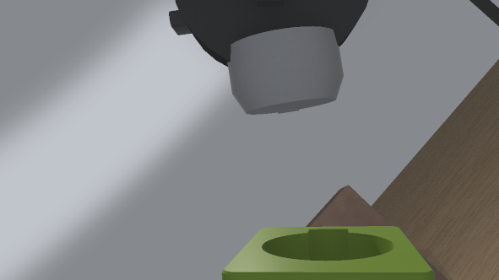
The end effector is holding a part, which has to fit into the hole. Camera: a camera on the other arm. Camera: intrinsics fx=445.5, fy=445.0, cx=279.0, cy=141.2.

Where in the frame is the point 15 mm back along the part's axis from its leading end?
(279, 35)

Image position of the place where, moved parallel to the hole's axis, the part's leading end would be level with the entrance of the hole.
(295, 243)

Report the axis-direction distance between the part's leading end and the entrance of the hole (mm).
28.3 mm

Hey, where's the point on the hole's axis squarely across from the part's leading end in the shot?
(322, 104)

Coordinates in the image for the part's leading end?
(291, 106)

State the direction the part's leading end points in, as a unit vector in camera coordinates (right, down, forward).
[0.15, 0.99, -0.02]

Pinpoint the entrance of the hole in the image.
(327, 244)

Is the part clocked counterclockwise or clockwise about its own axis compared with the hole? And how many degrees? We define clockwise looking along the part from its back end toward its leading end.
Counterclockwise, 9 degrees

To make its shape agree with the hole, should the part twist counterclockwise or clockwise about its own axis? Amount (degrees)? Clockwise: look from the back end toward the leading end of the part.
Clockwise, 9 degrees

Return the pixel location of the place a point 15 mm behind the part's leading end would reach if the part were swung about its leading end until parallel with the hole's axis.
(288, 34)

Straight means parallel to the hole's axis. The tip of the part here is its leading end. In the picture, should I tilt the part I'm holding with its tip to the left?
Yes

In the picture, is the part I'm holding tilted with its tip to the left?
No
